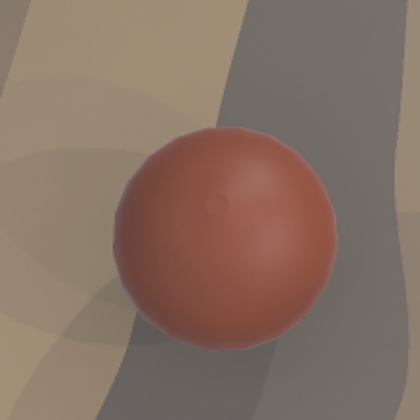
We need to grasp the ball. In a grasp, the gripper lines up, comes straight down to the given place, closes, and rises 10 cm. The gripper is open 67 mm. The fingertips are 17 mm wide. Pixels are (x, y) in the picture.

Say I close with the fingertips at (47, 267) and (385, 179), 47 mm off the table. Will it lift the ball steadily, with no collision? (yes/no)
no
